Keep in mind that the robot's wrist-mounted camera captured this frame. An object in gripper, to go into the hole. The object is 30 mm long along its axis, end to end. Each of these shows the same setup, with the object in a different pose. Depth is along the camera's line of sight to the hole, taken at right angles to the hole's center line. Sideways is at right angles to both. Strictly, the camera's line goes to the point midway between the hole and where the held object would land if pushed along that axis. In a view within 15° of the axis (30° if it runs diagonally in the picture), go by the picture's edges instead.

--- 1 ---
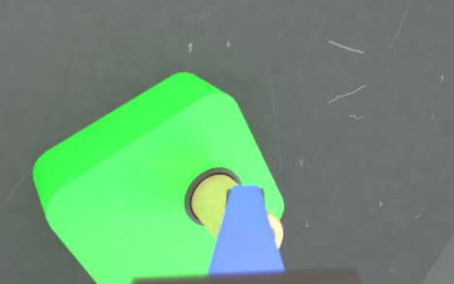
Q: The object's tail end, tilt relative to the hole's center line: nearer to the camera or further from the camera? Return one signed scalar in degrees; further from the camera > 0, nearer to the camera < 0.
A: 0

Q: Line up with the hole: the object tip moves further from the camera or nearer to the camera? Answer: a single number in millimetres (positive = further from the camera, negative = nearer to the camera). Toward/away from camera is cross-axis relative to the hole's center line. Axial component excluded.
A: 0.0

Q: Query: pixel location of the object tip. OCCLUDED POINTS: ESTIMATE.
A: (215, 197)

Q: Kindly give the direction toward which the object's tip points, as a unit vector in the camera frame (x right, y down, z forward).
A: [-0.55, -0.25, 0.80]

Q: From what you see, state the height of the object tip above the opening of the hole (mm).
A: 0.1 mm

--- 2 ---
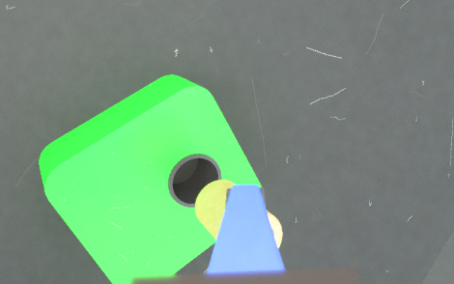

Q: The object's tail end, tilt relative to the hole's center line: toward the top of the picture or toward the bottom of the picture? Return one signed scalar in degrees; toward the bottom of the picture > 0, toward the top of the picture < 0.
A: 0

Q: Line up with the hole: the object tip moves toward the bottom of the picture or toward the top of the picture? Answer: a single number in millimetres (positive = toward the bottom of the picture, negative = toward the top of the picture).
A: 0.0

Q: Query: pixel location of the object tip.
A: (218, 203)

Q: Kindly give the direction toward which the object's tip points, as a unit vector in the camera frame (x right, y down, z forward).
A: [-0.50, -0.16, 0.85]

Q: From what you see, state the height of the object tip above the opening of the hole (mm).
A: 23.3 mm

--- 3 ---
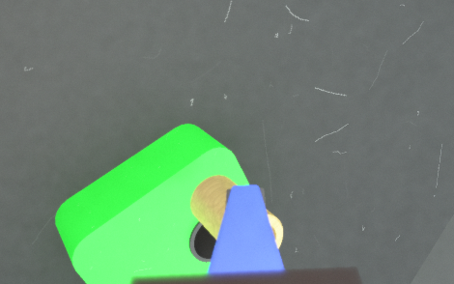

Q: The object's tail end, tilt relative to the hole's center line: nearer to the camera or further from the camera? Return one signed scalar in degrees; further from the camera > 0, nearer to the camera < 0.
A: 0

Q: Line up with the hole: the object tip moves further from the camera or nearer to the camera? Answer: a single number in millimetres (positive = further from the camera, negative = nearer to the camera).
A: 26.0

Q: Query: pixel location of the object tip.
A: (213, 198)

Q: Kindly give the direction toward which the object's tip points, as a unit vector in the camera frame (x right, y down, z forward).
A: [-0.57, -0.24, 0.79]

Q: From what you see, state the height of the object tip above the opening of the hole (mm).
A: 15.8 mm
